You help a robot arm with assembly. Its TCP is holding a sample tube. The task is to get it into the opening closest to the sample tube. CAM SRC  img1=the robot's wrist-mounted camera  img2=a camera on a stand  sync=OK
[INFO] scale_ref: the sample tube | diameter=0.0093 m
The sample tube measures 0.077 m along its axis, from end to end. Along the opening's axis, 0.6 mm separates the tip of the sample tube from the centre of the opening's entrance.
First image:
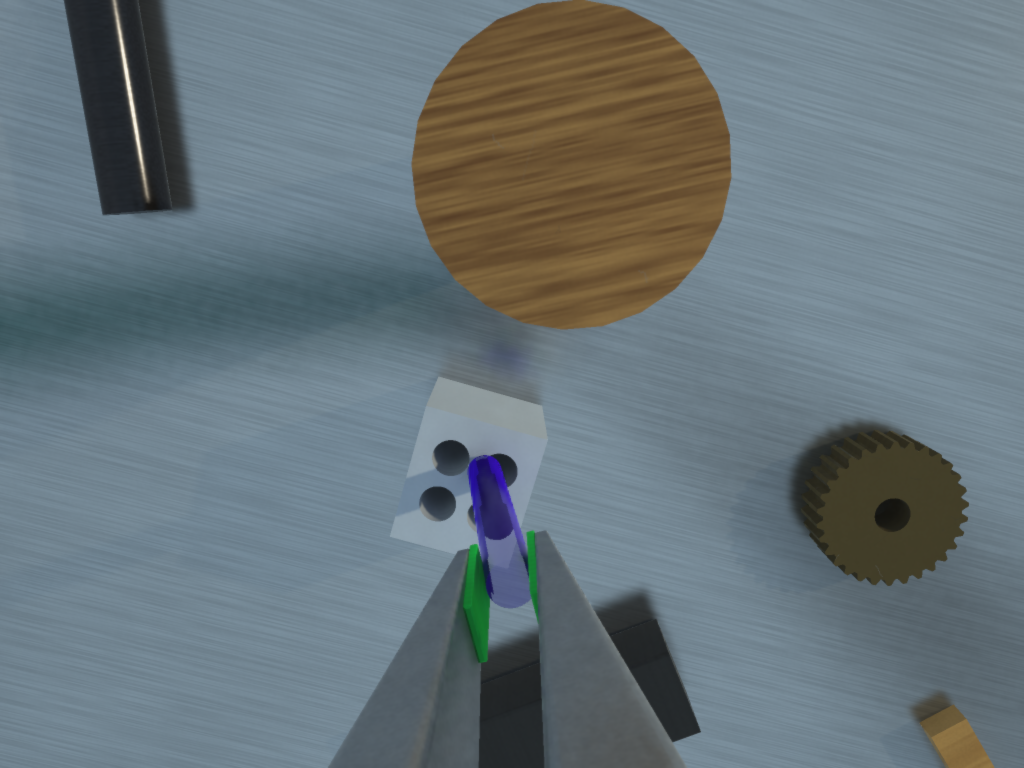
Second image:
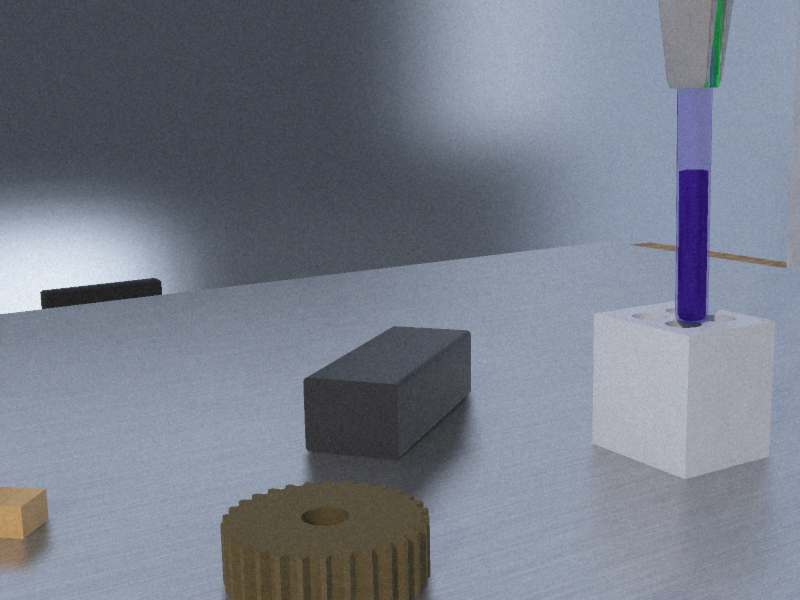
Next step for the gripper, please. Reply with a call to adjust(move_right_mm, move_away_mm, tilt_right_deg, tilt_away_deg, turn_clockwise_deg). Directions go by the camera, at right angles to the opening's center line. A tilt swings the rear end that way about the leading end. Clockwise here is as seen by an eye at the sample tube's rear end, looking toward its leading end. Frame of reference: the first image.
adjust(4.0, 0.1, -5, 2, 0)
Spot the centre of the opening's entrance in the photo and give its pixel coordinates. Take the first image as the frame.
(499, 471)
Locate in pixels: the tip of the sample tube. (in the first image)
(484, 470)
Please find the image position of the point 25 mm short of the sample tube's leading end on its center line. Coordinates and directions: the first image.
(490, 498)
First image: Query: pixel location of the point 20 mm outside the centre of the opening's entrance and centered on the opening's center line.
(498, 495)
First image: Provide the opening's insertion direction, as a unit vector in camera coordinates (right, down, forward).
[0.00, -0.20, 0.98]
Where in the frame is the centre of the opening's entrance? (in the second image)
(683, 324)
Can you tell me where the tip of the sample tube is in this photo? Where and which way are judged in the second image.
(691, 320)
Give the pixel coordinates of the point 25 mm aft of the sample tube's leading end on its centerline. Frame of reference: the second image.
(692, 235)
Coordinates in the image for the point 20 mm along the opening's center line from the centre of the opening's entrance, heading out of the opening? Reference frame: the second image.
(685, 254)
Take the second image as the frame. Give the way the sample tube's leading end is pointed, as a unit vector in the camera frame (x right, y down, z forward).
[0.06, 0.96, 0.27]
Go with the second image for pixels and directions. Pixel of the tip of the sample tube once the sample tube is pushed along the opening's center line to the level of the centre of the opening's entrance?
(691, 321)
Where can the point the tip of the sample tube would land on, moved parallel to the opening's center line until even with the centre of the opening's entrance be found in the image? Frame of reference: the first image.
(484, 470)
